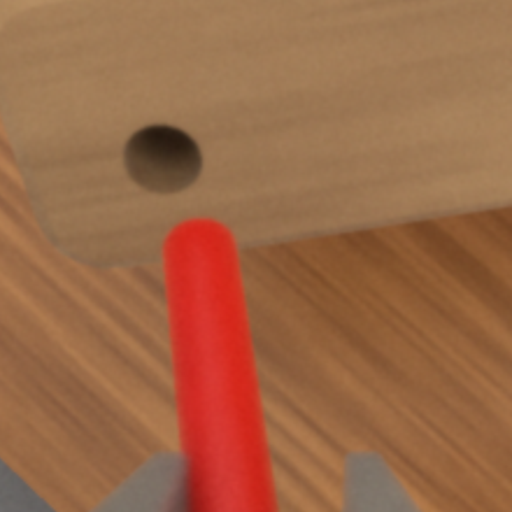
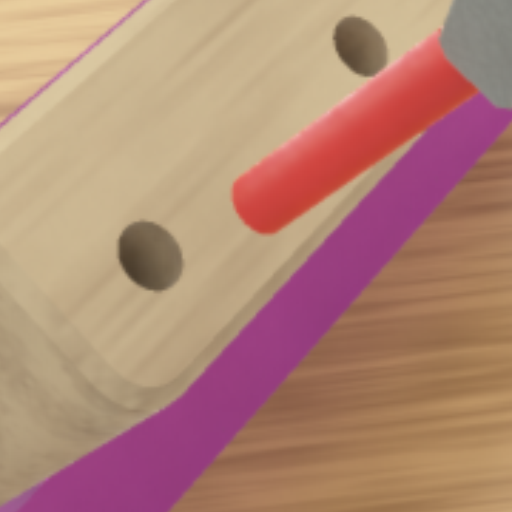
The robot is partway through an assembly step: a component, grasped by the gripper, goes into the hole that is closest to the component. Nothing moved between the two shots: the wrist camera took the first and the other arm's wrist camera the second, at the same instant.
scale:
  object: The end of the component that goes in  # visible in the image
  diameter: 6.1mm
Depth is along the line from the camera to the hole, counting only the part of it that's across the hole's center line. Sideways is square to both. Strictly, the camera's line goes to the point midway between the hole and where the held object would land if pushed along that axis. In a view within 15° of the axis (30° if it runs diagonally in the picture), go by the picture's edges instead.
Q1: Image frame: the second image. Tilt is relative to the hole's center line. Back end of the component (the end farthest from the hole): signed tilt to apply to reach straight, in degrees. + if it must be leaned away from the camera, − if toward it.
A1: -8.7°

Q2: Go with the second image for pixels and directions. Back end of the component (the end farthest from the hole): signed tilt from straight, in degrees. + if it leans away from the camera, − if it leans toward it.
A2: 8.7°

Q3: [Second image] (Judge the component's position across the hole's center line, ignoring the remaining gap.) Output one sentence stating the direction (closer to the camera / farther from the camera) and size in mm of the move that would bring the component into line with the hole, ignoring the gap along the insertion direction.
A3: Move it 4.1 mm closer to the camera.
